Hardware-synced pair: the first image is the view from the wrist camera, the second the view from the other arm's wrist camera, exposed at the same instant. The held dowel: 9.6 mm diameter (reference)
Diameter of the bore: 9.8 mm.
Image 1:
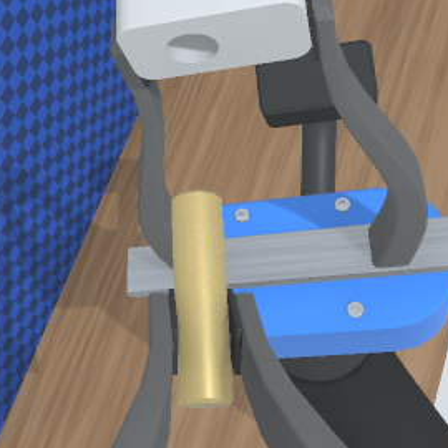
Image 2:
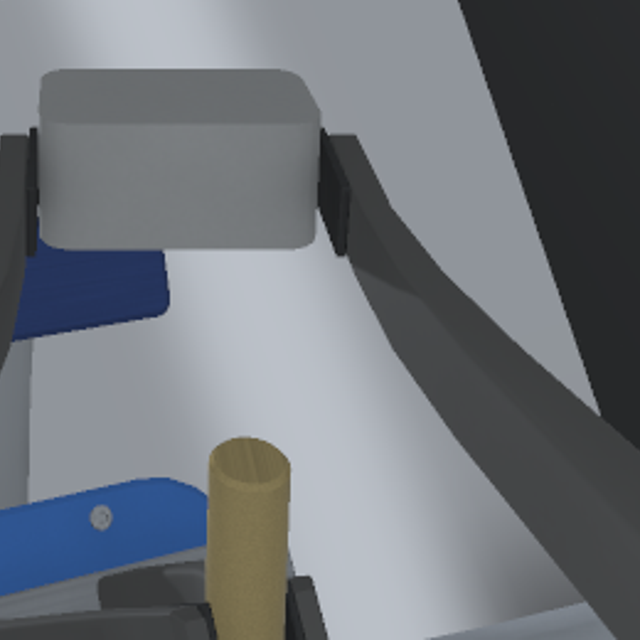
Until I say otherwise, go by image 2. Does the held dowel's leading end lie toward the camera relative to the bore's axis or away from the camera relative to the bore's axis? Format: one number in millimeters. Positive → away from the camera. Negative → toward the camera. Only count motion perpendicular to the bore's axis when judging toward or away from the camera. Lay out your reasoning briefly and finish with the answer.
Image 2: tip at x=249, y=459, bore at x=207, y=214
Image 1: tip at x=196, y=197, bore at x=192, y=48
Let g be the gap along the axis, d the offset away from image 2's camera, and s the offset to the right in image 2
s ≈ 6.0 mm
In image 2 it looks 27.4 mm out along the axis: 0.89 g - 0.45 d + 0.01 s = 27.4
In image 1 it looks -0.3 mm across the axis (right is positive): -0.35 d - 0.94 s = -0.3
Solving: g = 23.0 mm, d = -15.3 mm
So: -15.3
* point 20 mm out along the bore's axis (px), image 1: x=196, y=147
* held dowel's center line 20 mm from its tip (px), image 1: x=200, y=302
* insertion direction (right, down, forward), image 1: [-0.01, -0.90, 0.43]
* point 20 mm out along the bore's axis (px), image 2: x=203, y=356
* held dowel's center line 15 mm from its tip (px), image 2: x=246, y=572
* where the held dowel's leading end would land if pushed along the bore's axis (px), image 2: x=256, y=281
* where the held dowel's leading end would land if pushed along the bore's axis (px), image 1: x=192, y=92
